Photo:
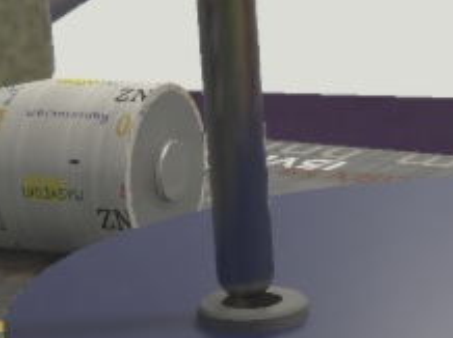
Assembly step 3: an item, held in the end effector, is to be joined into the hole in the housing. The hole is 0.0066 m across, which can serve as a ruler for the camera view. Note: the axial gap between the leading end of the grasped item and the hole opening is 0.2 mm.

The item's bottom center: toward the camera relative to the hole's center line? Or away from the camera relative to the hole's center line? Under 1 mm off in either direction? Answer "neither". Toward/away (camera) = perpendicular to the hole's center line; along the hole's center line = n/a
neither
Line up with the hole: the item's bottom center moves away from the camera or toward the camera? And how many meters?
0.000 m
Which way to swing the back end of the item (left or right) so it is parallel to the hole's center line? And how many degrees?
right, 1 deg
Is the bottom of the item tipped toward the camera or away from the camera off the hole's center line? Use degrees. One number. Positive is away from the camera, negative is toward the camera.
4
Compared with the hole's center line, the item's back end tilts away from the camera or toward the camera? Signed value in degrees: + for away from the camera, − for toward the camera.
-4
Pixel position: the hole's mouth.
[252, 300]
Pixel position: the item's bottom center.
[247, 297]
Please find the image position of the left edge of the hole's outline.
[221, 301]
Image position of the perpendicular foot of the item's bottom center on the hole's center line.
[252, 298]
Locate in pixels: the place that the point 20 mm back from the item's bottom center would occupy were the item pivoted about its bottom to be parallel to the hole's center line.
[238, 113]
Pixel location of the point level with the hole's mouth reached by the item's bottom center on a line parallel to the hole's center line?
[247, 299]
